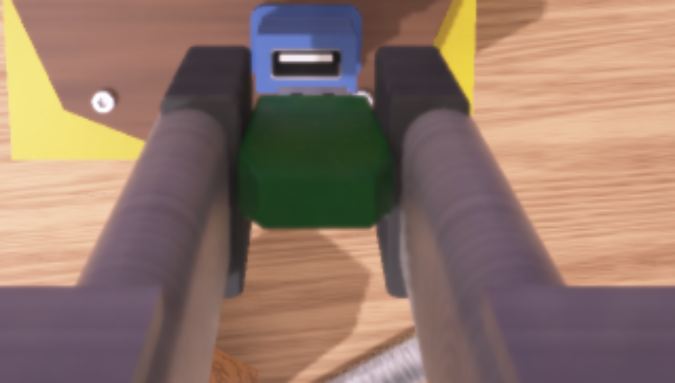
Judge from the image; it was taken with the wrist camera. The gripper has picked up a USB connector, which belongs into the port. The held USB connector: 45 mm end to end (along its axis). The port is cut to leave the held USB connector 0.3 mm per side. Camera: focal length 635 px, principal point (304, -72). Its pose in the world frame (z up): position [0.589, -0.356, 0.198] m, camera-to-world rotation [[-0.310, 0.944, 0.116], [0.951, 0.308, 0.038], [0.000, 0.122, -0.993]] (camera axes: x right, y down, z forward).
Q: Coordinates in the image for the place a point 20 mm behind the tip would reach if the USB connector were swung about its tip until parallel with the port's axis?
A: (313, 155)
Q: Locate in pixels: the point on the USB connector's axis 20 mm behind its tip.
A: (313, 133)
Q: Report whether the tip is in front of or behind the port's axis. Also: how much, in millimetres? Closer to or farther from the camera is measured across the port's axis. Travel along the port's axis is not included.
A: Behind, 3 mm
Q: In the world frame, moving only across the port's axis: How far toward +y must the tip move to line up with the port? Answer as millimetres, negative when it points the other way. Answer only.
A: -2
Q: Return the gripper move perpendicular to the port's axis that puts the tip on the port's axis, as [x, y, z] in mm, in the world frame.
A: [-2.6, -1.9, 0.0]
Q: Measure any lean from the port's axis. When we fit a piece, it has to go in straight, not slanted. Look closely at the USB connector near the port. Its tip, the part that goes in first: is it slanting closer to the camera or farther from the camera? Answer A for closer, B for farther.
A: B
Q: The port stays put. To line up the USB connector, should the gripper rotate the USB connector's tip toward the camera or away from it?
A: Rotate the tip 9° toward the camera.
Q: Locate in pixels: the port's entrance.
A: (306, 64)
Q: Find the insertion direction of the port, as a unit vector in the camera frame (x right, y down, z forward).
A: [0.00, -0.12, 0.99]
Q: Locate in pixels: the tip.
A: (312, 100)
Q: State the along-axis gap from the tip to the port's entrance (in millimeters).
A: 10 mm
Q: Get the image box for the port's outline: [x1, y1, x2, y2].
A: [272, 50, 340, 77]
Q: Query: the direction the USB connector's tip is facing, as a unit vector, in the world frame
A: [0.15, 0.05, -0.99]
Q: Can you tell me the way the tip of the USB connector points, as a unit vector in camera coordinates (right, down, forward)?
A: [0.00, 0.03, 1.00]
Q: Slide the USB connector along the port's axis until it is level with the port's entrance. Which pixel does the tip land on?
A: (311, 80)
